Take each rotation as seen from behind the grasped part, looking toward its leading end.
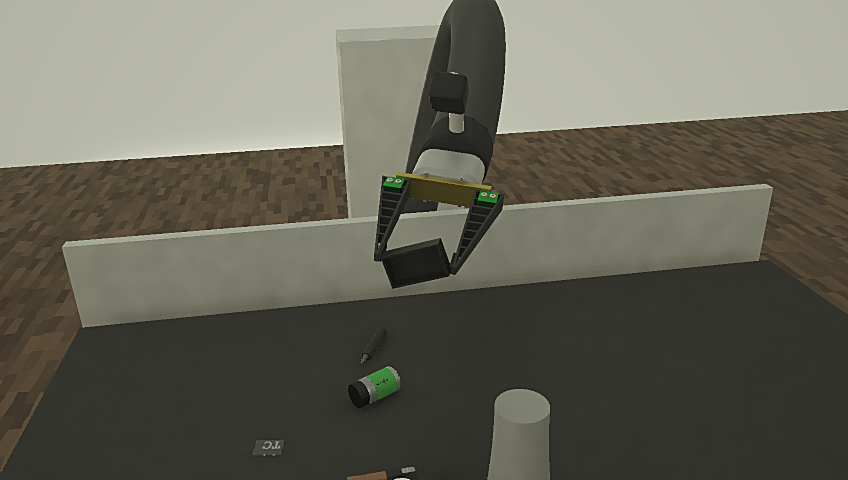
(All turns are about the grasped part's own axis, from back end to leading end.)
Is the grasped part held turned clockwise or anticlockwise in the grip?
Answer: clockwise
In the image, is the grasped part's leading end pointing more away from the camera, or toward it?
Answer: toward
